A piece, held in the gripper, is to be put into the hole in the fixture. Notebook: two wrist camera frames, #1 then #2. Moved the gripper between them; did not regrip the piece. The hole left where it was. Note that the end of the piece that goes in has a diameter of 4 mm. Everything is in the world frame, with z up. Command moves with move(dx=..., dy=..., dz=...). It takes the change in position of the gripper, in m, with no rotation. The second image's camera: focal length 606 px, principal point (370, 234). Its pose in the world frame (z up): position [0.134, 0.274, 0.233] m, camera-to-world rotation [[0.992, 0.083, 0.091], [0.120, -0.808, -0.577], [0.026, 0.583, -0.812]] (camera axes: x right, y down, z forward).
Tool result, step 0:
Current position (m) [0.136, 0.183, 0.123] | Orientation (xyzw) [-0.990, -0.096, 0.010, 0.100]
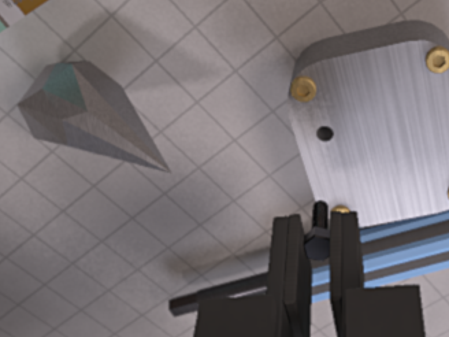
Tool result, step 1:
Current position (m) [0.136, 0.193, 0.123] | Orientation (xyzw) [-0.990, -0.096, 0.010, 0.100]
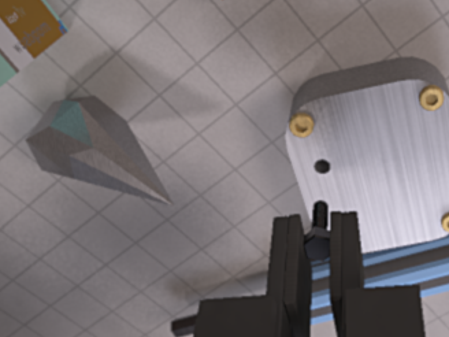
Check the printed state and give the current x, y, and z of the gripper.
[0.136, 0.193, 0.123]
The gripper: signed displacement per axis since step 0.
[0.000, 0.010, 0.000]
